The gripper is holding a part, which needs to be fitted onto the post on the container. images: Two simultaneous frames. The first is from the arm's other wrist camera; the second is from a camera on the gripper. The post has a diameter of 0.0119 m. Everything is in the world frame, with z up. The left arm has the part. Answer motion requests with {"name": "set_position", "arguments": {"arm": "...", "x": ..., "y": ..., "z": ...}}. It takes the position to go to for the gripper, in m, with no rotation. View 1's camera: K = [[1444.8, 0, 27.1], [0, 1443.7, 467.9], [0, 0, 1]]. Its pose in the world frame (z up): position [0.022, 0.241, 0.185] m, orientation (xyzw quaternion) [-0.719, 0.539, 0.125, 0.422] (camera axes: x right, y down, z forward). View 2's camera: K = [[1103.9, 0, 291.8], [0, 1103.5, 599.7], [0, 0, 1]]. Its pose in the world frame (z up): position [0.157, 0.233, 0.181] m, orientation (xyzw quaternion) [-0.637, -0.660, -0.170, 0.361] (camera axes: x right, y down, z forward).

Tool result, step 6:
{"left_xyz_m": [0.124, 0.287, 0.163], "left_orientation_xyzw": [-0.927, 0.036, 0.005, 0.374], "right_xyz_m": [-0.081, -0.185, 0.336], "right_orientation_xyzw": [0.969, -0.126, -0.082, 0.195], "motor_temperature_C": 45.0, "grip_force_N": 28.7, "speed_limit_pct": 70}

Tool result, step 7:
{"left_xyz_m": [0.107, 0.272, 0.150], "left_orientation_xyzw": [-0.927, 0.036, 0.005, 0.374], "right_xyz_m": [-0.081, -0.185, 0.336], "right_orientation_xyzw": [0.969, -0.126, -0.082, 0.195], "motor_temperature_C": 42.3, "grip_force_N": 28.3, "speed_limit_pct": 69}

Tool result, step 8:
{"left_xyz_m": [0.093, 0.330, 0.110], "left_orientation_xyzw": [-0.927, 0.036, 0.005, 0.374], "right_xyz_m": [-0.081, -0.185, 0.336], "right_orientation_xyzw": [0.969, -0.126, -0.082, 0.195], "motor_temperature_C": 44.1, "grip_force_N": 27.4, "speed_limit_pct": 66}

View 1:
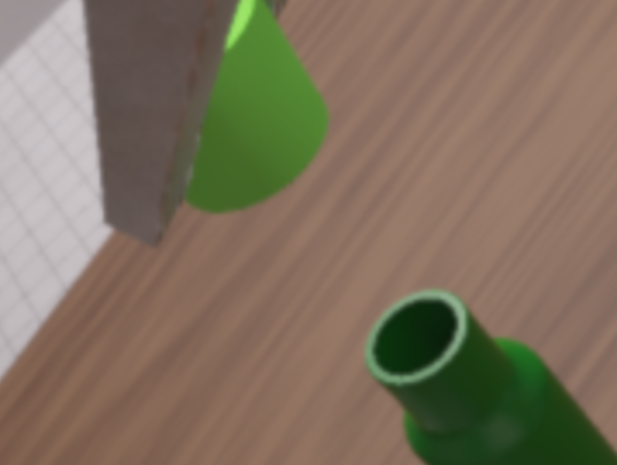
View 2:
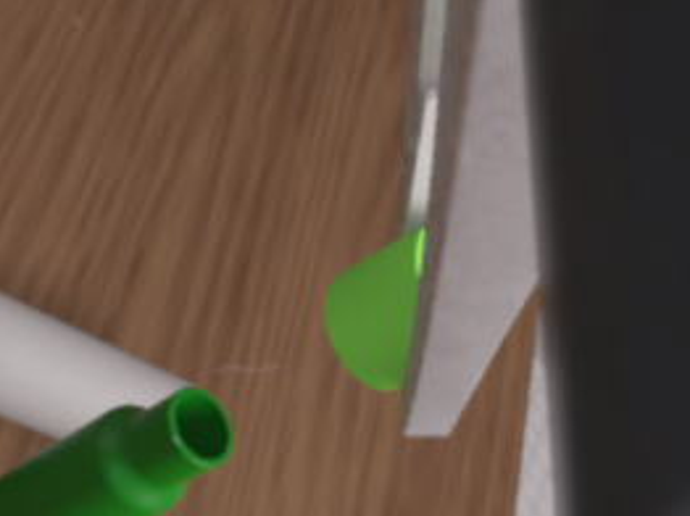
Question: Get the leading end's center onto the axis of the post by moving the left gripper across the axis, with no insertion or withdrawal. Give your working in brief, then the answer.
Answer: Now at [0.093, 0.330, 0.110]
Move by [0.000, 0.001, 0.000]
x: 0.093 + 0.000 = 0.093
y: 0.330 + 0.001 = 0.331
z: 0.110 + 0.000 = 0.110
=> {"name": "set_position", "arguments": {"arm": "left", "x": 0.093, "y": 0.331, "z": 0.110}}
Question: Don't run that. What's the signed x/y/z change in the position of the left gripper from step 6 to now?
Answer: [-0.031, 0.043, -0.053]
